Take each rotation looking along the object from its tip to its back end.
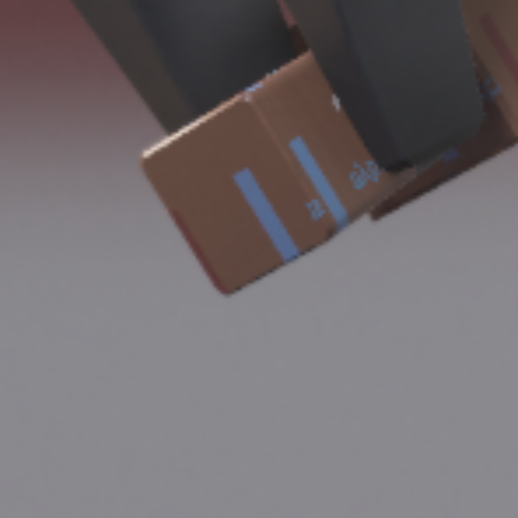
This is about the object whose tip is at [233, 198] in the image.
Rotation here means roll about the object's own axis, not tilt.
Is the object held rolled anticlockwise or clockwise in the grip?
Anticlockwise
